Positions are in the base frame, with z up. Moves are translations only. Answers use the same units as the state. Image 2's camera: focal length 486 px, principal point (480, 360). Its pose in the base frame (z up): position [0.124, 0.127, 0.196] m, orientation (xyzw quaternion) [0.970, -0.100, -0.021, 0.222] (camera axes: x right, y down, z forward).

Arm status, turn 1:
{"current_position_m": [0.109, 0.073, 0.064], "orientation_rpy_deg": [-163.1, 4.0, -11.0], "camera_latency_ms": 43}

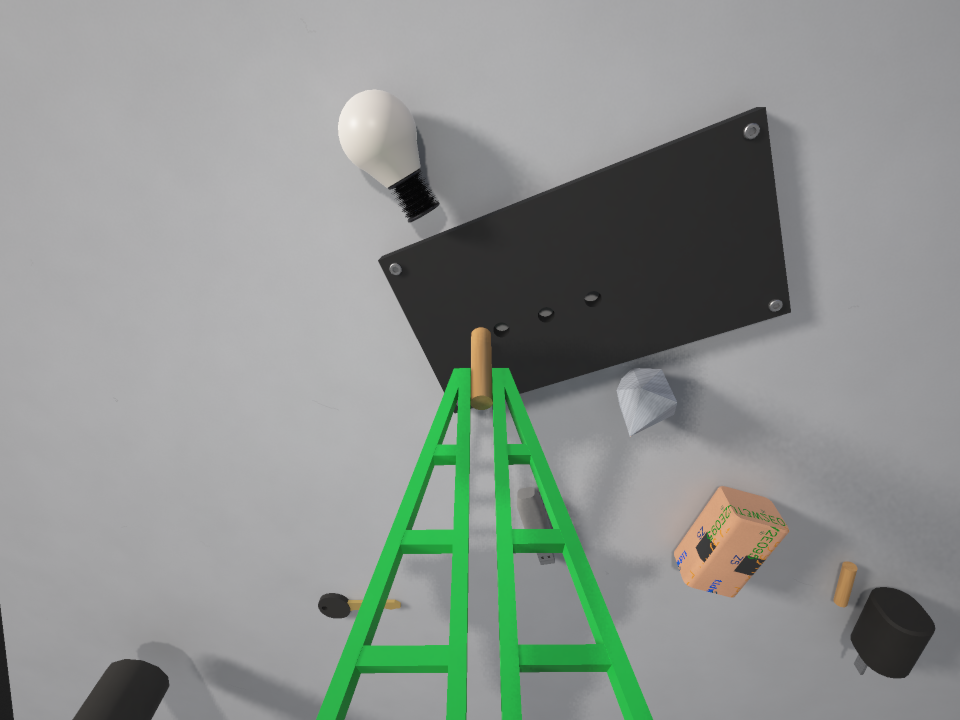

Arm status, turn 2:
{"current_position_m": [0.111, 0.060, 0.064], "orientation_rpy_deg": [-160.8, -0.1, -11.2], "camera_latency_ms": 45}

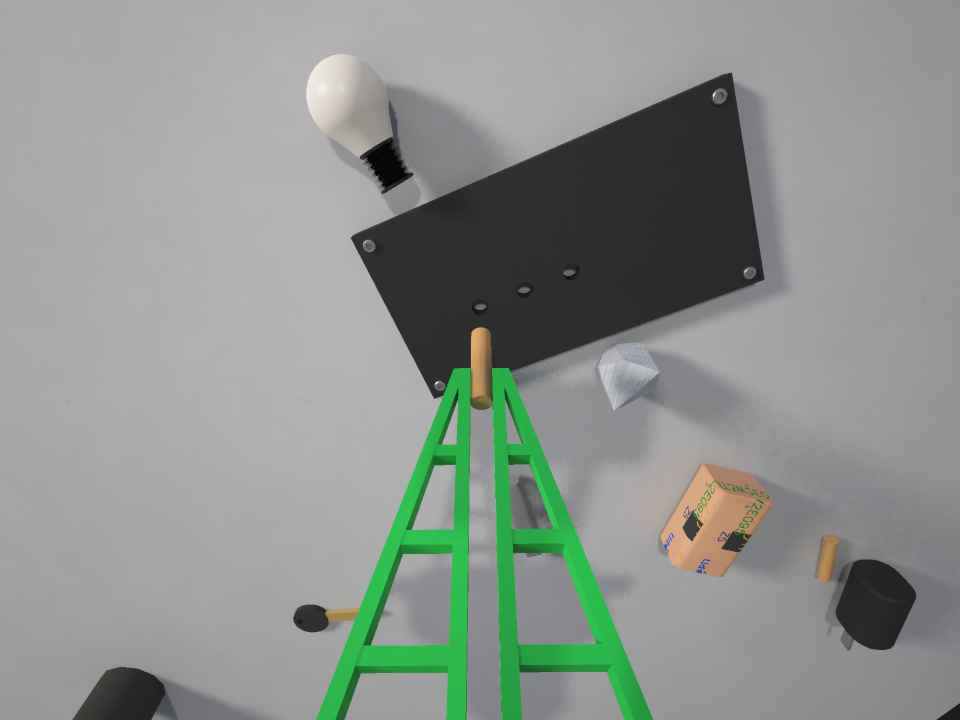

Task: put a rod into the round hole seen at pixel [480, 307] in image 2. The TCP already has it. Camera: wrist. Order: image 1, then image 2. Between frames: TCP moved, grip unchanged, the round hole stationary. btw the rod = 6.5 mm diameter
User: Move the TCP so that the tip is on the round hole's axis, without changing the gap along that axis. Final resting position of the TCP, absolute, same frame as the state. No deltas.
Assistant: [0.110, 0.055, 0.064]
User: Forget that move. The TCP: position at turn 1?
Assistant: [0.109, 0.073, 0.064]
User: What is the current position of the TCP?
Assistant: [0.111, 0.060, 0.064]
